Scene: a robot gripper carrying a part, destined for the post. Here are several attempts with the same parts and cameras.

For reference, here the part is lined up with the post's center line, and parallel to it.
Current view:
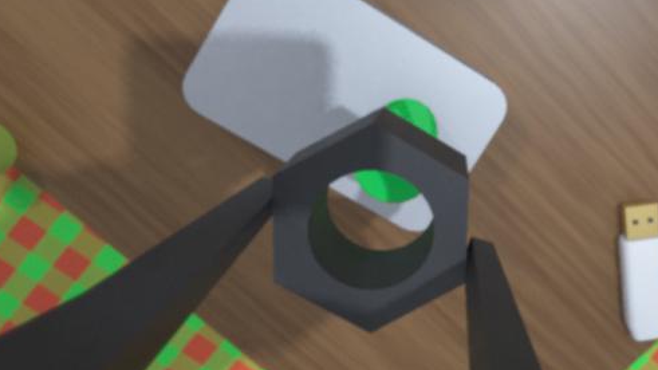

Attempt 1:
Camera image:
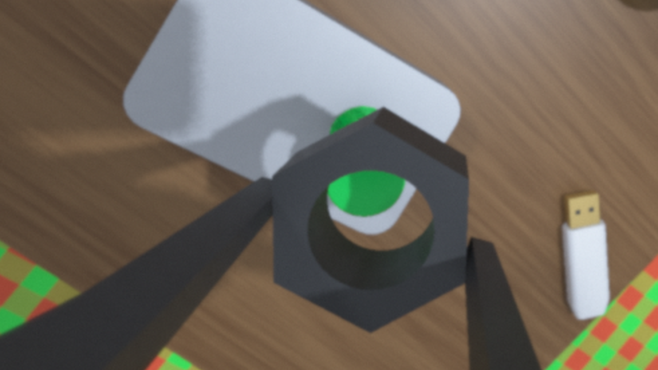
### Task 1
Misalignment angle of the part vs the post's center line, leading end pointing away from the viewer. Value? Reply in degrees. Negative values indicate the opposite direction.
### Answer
+4

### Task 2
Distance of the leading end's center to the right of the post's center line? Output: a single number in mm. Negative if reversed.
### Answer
+3.0

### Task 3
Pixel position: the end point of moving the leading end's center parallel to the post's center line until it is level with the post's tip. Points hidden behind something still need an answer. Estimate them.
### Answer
[375, 155]

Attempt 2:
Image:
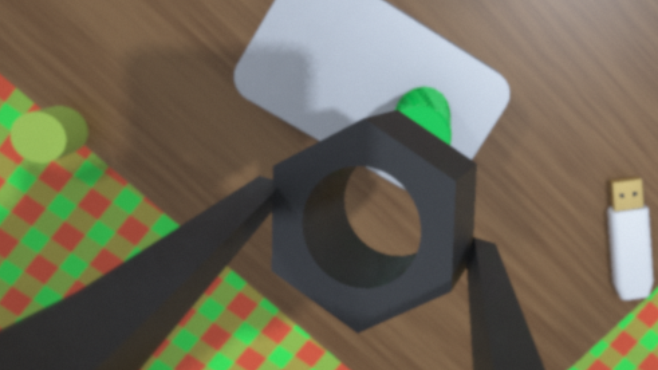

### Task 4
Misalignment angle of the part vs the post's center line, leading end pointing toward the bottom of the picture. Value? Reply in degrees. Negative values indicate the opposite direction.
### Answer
+5

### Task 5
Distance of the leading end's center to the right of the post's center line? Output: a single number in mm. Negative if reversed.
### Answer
-1.8

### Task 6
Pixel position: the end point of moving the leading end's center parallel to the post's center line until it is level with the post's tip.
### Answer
[411, 140]
